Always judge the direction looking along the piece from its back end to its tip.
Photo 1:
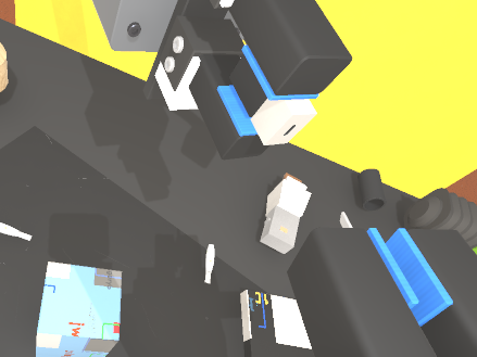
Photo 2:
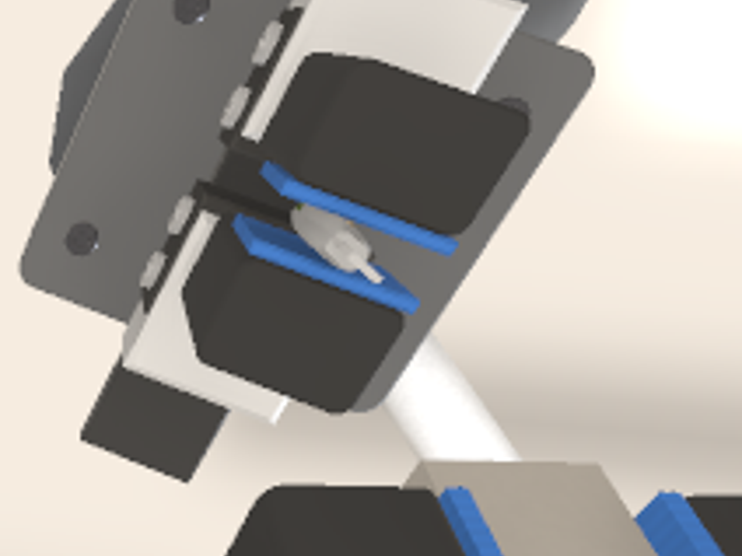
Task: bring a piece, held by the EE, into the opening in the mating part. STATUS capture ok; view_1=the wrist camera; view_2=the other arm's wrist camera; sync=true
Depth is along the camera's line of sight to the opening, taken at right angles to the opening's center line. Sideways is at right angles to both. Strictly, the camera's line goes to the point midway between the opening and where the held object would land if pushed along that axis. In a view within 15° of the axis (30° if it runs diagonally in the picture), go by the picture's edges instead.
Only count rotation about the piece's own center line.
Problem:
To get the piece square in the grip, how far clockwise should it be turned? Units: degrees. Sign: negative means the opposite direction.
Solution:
19
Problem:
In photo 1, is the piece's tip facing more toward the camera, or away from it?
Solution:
Away
